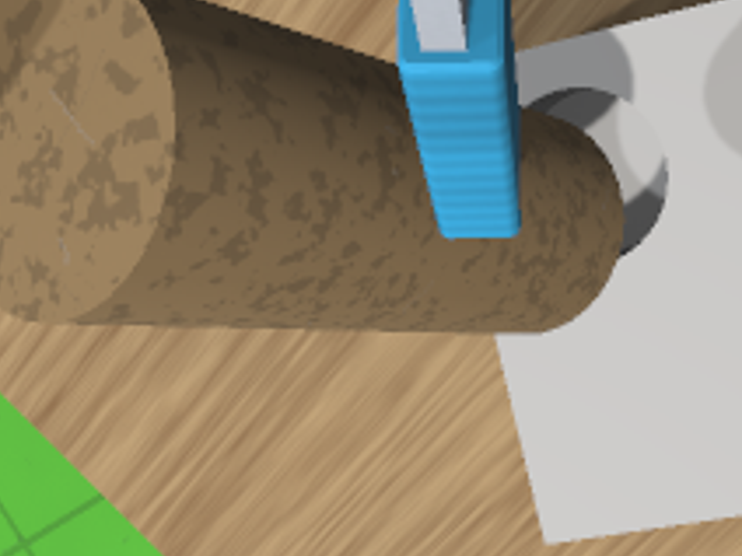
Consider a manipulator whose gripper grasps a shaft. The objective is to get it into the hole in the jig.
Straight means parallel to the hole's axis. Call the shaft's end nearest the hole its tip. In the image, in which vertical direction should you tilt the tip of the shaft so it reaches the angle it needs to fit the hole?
Up
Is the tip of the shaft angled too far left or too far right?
Too far right
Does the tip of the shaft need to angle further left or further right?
Further left
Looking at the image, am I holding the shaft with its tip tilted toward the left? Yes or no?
No
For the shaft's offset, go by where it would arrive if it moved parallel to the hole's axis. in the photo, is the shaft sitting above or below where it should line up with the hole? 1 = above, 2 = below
2
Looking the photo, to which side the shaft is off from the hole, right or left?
Right
